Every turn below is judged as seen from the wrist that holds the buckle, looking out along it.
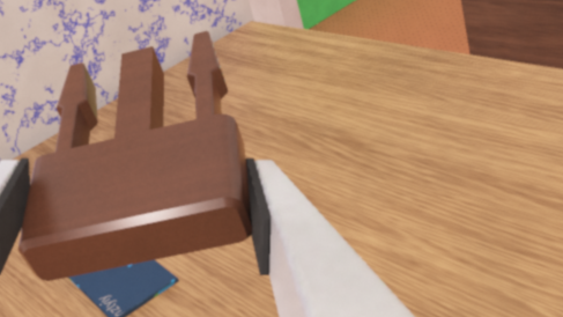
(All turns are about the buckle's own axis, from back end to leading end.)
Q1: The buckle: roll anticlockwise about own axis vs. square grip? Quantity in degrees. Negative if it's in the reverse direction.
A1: 17
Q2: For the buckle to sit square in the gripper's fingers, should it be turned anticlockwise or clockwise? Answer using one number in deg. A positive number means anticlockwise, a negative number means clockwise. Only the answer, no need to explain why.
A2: -17
